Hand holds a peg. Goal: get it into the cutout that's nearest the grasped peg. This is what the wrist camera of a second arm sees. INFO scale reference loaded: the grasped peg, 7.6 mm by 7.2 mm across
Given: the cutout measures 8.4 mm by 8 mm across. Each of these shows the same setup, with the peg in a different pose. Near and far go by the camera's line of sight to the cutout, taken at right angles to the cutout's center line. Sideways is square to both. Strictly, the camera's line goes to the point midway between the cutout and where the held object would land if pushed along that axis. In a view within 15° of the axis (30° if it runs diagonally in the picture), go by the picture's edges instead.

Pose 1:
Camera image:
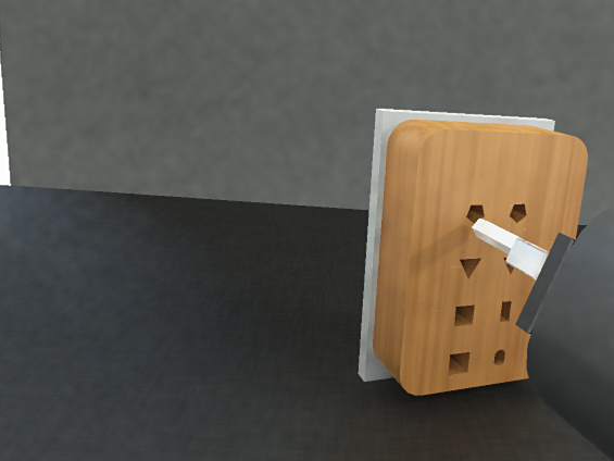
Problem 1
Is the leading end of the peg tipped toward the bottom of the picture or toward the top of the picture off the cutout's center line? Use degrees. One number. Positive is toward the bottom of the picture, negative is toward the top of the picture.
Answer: 0

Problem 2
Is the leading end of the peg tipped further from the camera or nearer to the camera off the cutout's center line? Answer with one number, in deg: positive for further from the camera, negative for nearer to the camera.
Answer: 0

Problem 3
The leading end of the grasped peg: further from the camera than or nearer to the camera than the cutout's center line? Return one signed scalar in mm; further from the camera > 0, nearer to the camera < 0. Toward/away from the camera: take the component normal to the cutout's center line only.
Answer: 2.3

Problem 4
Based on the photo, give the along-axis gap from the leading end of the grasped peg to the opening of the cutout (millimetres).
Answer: 4.4 mm

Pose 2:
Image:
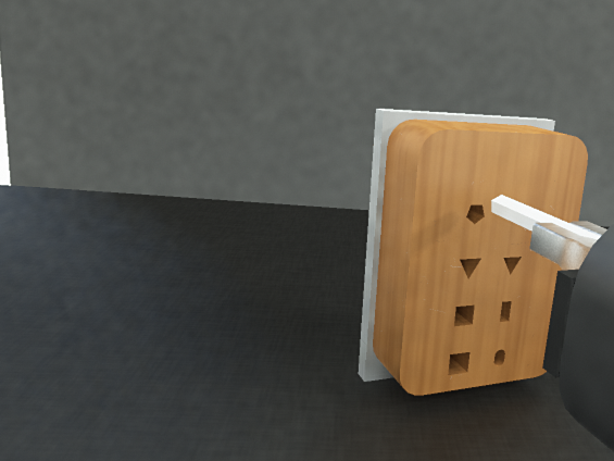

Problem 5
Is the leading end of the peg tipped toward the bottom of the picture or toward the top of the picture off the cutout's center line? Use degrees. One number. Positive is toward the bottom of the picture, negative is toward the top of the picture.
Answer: 0

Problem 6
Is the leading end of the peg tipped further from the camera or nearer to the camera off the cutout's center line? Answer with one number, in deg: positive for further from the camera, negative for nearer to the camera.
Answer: 0

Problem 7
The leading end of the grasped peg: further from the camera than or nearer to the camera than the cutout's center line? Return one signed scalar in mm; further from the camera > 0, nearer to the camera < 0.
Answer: 0.5

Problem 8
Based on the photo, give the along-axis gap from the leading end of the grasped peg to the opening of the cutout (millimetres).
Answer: 11.5 mm

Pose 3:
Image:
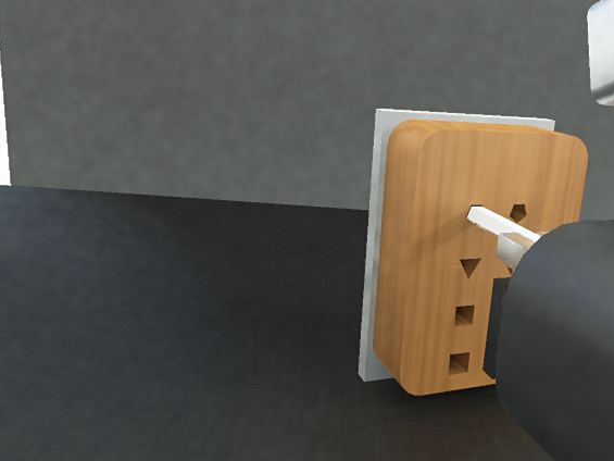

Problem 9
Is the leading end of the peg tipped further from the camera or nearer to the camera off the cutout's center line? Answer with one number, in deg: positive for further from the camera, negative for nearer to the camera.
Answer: 2

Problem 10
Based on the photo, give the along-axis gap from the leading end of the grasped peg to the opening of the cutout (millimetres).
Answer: 0.3 mm

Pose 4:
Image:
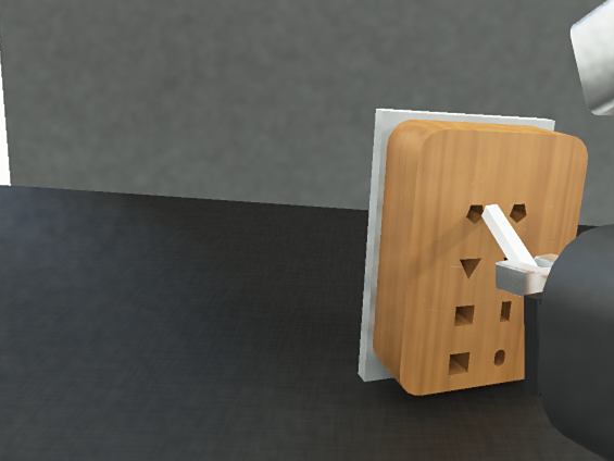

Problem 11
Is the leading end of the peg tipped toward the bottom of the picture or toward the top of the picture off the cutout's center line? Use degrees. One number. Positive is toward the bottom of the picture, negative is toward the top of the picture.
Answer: -19

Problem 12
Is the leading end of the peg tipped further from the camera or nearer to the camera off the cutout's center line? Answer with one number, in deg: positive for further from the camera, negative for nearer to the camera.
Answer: 0

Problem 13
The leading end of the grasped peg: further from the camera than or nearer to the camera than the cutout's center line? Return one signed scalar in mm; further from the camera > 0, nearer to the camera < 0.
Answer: 4.3

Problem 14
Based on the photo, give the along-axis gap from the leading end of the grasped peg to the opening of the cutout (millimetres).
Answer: 2.8 mm
